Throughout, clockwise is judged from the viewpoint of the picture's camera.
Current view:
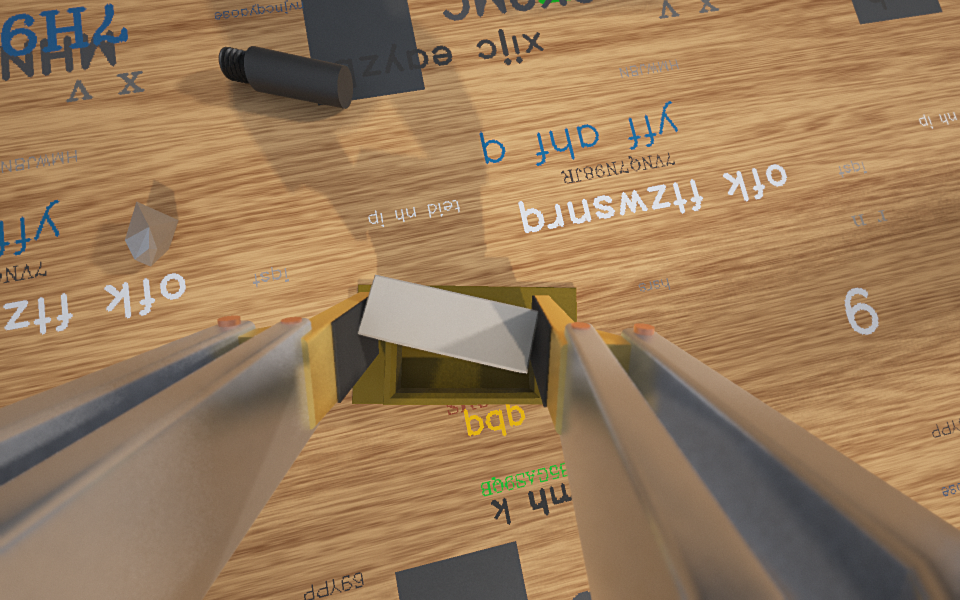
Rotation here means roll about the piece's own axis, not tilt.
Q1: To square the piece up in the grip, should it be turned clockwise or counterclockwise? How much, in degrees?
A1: Counterclockwise, 12°

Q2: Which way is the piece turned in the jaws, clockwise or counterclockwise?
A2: Clockwise
